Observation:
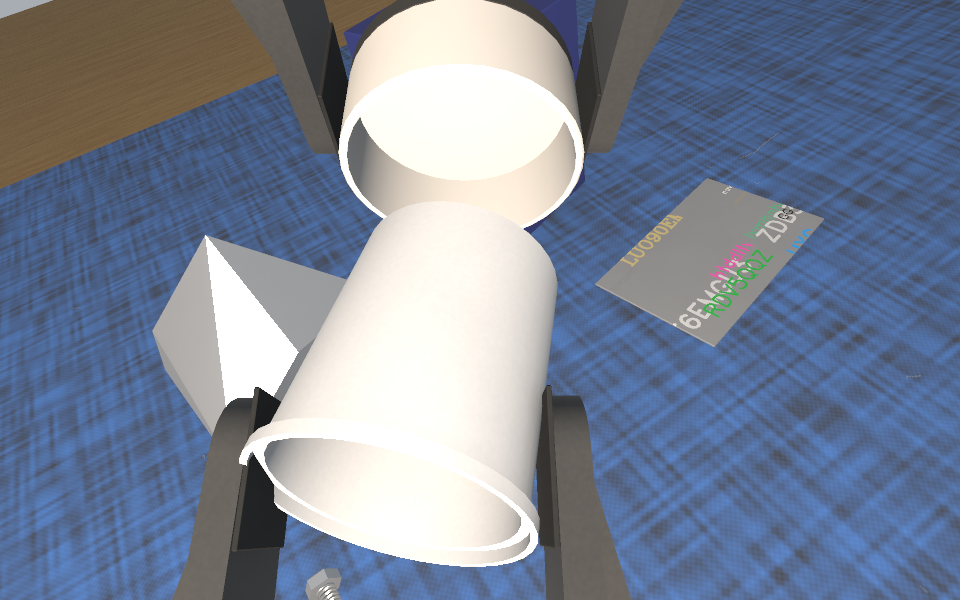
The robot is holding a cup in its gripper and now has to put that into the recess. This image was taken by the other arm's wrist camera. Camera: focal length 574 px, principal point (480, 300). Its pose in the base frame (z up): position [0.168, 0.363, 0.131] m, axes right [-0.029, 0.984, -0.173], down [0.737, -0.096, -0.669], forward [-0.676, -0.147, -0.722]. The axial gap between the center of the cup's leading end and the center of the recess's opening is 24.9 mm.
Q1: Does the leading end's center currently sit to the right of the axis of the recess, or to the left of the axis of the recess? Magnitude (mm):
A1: 0 mm
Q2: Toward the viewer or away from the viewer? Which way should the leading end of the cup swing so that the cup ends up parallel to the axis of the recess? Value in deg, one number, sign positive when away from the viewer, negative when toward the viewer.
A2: -10
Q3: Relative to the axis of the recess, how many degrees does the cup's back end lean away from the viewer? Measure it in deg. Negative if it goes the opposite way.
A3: -10
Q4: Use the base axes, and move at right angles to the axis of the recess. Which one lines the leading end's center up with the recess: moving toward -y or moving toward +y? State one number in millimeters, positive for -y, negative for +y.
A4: -1
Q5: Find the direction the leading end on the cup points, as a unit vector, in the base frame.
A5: [-0.98, 0.18, 0.00]
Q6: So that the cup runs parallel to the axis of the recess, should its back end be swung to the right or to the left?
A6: Right
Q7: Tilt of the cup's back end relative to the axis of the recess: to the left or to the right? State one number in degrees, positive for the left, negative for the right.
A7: +13
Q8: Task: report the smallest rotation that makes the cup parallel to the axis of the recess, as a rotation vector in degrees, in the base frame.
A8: [2, 12, 10]
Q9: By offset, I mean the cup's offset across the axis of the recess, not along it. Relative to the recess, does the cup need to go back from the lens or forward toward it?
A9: Forward toward the lens, 3 mm.
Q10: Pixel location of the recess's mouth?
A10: (462, 169)
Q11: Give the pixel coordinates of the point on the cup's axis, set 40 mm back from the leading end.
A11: (397, 477)
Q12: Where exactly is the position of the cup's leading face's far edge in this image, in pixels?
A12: (456, 335)
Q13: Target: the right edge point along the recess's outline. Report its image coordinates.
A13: (574, 171)
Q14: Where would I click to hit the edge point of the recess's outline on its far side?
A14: (461, 236)
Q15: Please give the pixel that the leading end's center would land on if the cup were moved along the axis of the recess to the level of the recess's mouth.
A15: (461, 178)
